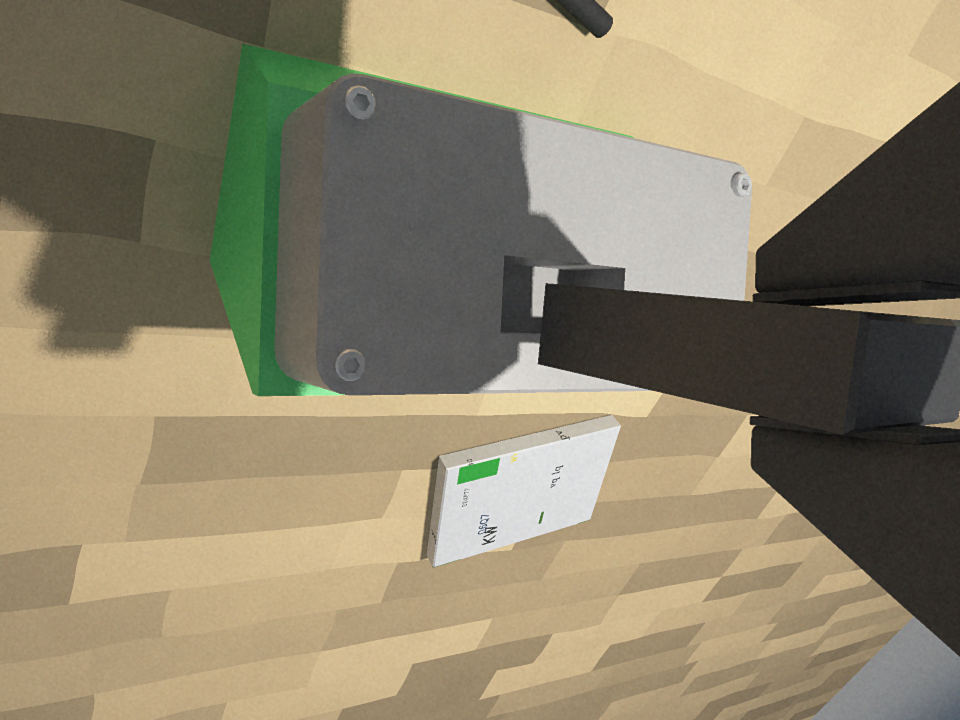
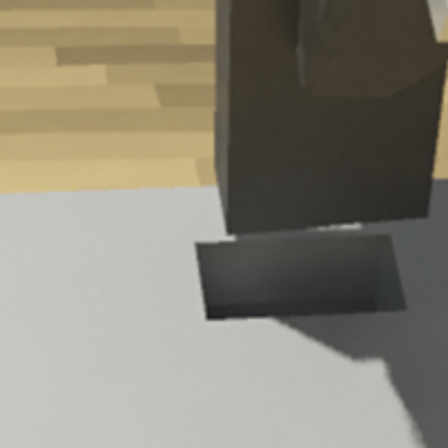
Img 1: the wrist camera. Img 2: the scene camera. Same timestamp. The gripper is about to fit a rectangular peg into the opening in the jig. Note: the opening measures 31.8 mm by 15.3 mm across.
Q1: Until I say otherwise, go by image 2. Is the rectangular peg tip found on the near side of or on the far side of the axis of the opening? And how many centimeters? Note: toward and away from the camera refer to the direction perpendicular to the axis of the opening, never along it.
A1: Far side, 0.56 cm
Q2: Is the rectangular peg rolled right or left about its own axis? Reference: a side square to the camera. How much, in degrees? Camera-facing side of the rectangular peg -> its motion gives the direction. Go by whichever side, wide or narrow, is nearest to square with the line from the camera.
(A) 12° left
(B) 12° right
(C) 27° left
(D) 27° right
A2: B
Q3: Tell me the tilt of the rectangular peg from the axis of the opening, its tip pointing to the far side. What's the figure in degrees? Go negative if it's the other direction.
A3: -3
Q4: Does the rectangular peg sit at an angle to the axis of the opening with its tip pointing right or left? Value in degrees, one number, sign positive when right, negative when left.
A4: 5
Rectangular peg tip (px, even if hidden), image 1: [600, 326]
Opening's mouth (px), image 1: [566, 299]
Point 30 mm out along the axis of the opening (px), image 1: [675, 299]
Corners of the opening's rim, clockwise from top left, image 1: [504, 255], [625, 268], [621, 338], [500, 333]
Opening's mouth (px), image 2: [300, 276]
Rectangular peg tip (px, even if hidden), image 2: [320, 196]
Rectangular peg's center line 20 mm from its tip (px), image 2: [326, 102]
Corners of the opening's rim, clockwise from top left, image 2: [193, 242], [390, 233], [407, 310], [205, 321]
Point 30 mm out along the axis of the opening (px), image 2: [326, 152]
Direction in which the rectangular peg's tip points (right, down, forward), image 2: [-0.08, 0.66, 0.74]
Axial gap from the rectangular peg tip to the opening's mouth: 1.34 cm
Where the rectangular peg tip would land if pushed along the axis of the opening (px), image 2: [308, 249]
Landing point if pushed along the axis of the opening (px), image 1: [556, 323]
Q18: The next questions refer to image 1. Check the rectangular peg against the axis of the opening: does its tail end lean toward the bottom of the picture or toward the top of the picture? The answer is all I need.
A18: Down
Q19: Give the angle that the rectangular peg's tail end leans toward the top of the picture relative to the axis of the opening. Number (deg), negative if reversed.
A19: -4
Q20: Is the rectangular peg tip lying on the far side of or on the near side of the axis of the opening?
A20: Near side
